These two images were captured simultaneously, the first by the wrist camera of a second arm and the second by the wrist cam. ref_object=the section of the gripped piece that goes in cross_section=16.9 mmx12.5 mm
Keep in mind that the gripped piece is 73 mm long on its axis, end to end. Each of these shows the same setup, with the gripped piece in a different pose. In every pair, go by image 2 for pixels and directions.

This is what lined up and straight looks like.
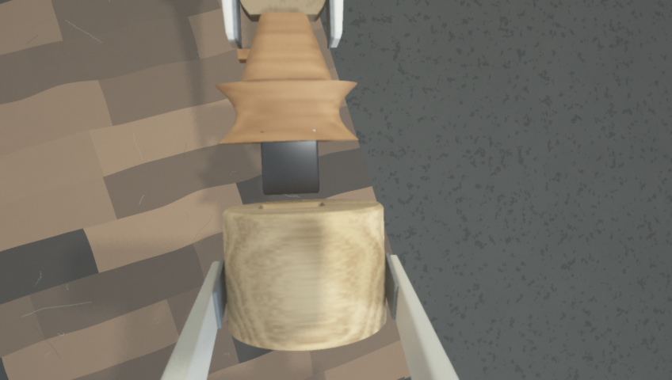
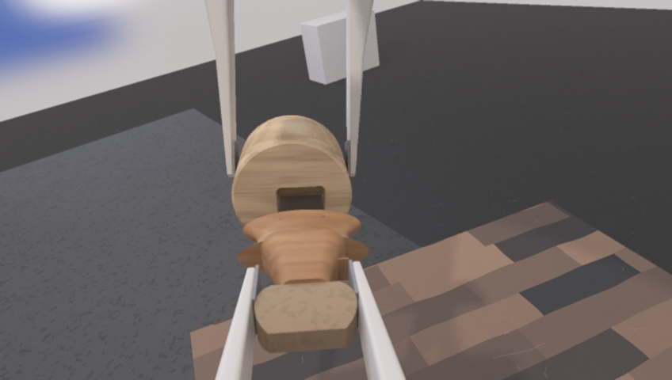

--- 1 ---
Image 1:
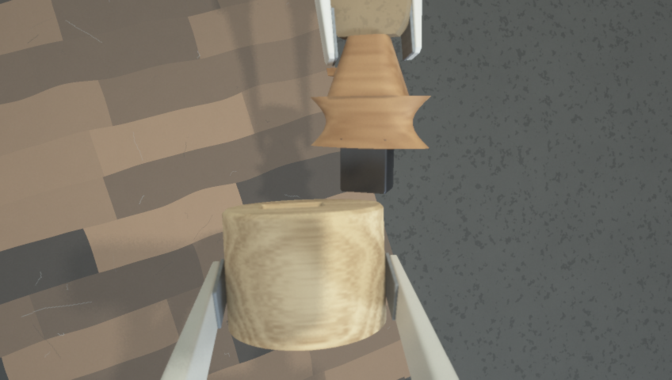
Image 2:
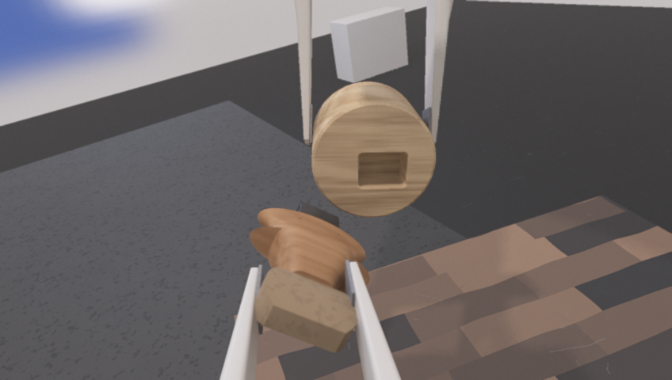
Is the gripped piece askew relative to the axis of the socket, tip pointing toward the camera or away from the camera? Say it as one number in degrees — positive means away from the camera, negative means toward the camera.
7.3
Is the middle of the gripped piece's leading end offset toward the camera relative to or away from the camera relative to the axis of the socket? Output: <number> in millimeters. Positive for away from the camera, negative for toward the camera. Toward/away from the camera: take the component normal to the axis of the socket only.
17
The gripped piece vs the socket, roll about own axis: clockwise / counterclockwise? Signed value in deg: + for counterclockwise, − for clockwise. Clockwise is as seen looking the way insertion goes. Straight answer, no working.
-25.7
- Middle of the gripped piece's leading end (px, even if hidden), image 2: (314, 221)
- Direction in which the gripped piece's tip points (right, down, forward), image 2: [-0.01, -0.33, 0.94]
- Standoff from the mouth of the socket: 3 mm

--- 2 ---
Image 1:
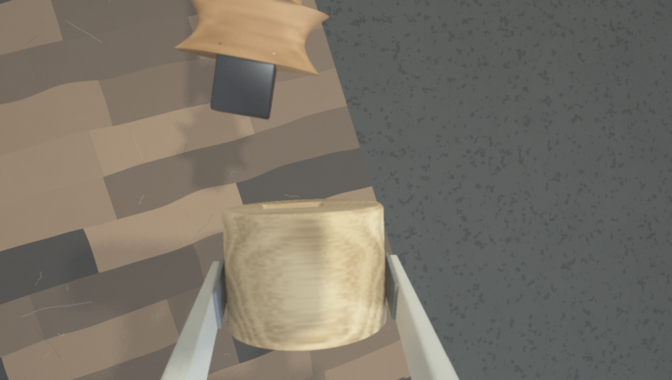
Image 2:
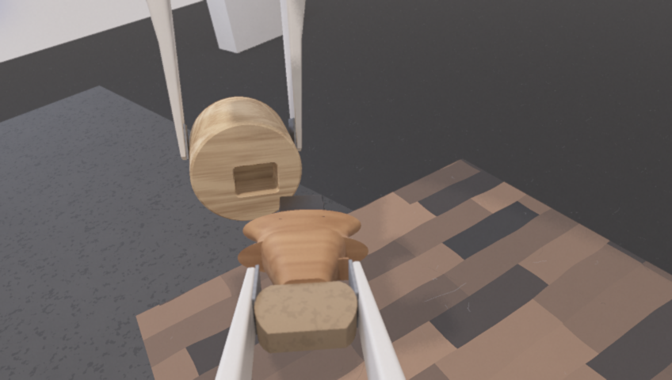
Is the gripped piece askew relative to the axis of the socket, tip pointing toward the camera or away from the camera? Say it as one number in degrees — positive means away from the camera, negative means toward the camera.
6.7
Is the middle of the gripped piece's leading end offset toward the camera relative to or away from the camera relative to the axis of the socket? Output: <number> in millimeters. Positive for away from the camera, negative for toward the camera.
4
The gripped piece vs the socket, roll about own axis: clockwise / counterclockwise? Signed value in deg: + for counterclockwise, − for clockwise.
0.0
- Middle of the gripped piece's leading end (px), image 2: (301, 208)
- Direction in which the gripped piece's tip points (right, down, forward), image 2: [-0.09, -0.44, 0.89]
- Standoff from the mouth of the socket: 28 mm

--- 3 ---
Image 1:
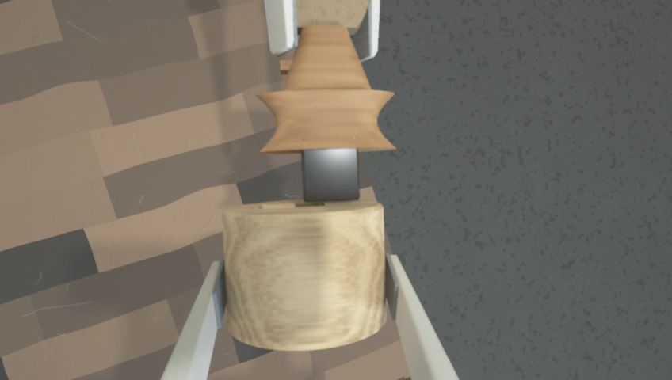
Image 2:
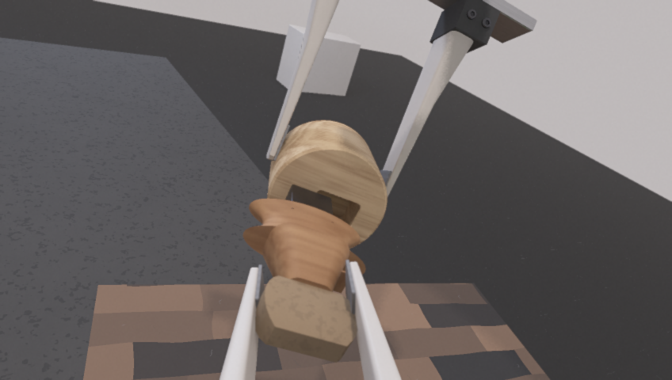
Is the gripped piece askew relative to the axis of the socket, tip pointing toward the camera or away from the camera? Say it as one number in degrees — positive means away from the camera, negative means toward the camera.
-3.1
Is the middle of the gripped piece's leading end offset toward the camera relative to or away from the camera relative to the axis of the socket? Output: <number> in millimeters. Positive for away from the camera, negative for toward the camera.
-7
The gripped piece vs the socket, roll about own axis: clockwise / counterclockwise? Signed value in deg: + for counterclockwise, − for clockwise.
0.4
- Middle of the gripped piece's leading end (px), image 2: (306, 202)
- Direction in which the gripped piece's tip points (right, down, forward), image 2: [-0.06, -0.49, 0.87]
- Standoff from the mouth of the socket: 1 mm
